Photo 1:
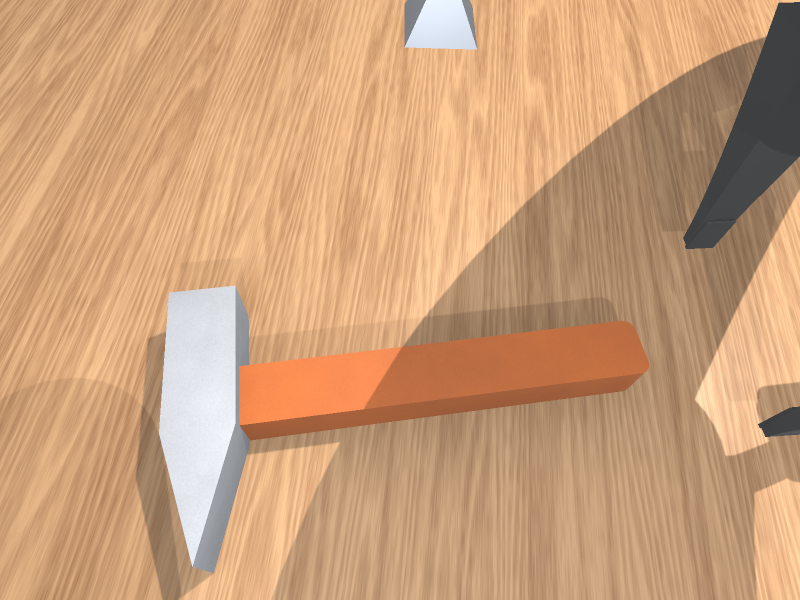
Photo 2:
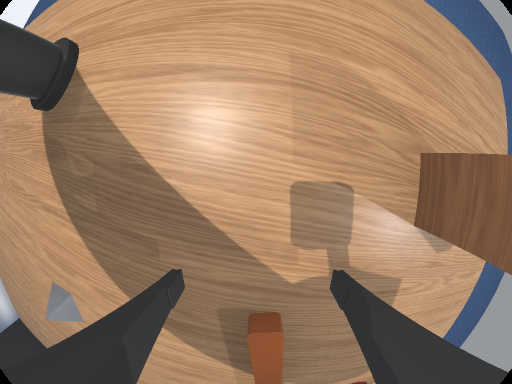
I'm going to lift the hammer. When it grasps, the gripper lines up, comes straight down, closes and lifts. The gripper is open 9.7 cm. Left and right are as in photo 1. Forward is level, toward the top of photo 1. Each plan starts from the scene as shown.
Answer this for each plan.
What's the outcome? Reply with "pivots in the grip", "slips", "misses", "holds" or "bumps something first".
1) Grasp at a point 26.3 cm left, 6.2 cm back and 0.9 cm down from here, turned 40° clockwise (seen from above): bumps something first
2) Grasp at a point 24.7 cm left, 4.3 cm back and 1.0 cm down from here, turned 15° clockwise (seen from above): bumps something first
